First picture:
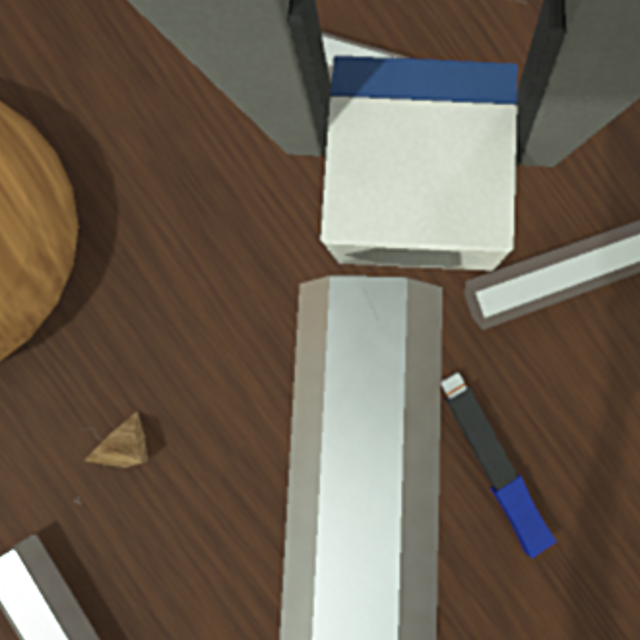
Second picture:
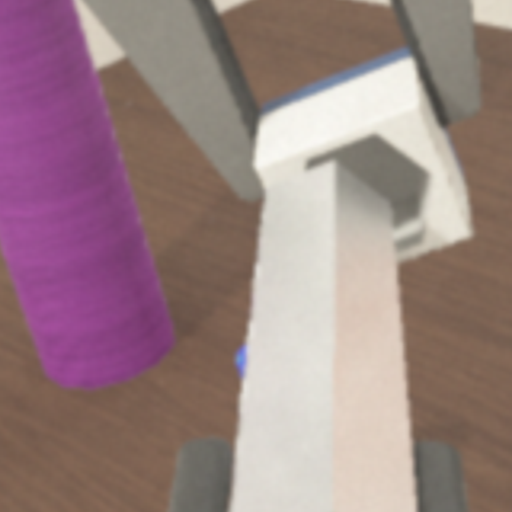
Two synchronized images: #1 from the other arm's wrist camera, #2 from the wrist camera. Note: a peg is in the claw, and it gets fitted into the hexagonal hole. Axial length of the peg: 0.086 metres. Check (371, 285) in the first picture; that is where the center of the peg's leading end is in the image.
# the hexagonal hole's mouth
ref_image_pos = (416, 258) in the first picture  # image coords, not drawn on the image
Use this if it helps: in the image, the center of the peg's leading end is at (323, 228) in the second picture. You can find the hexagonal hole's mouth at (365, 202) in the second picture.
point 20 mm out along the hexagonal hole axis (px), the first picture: (409, 411)
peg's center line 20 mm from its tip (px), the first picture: (365, 441)
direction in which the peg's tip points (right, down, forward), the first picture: [0.02, -0.98, 0.20]
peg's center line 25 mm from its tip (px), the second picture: (322, 306)
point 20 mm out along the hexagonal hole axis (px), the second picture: (367, 266)
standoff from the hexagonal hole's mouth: 4.0 mm
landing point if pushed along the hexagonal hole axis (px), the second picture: (324, 216)
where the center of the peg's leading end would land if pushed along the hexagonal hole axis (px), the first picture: (372, 256)

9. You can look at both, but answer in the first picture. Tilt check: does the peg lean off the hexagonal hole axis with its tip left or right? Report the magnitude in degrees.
left, 1°

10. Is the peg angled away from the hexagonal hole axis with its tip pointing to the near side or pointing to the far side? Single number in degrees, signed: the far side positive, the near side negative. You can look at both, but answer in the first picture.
2

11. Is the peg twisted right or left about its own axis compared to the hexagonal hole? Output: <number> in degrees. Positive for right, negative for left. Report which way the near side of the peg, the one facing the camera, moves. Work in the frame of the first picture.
1

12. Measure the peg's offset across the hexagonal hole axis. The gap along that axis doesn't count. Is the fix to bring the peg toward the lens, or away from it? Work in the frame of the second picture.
Toward the lens, 2.0 mm.
